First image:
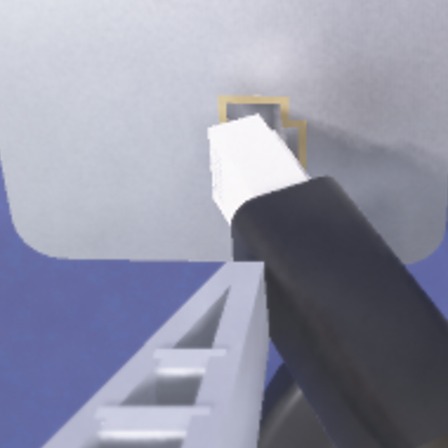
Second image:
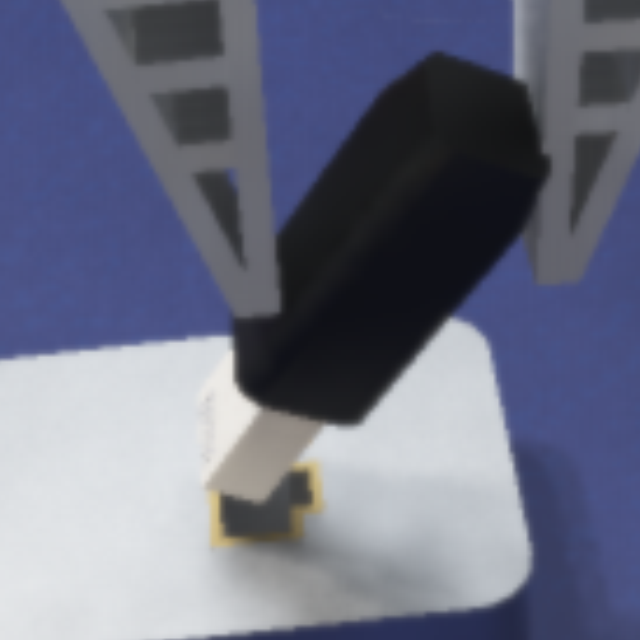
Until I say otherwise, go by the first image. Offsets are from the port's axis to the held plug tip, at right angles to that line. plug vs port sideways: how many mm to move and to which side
2.2 mm, right
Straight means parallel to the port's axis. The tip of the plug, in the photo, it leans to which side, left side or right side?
left
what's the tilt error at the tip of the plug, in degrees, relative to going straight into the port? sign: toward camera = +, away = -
+4°
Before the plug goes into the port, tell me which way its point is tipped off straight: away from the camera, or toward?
Toward
